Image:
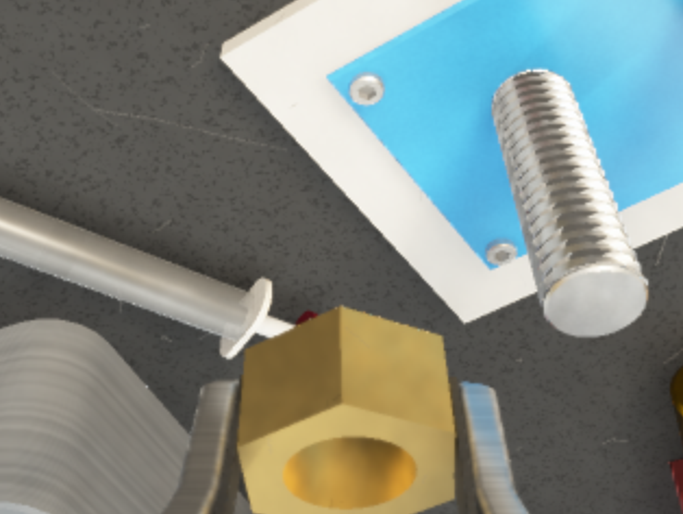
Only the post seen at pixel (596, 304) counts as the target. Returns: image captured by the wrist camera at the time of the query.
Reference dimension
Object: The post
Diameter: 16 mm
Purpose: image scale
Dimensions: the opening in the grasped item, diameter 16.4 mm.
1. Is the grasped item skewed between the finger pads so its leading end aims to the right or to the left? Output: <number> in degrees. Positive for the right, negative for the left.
-2
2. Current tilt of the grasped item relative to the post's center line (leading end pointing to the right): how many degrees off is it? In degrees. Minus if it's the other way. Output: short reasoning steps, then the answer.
Leading end at (347, 375)
10 mm back along its center line: (349, 446)
If it were straight, that would be at (349, 445)
The difference has a component of 0.2 px to the left
At about 7.92 px/mm, that's 0.2 / 7.92 = 0.0 mm
Its rear end leans asin(0.0 / 10) = 0° that way
Final answer: 0
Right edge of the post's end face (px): (646, 297)
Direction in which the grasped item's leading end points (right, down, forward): [-0.04, -0.56, 0.82]
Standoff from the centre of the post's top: 10.1 mm
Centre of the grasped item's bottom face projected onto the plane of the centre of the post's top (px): (345, 313)
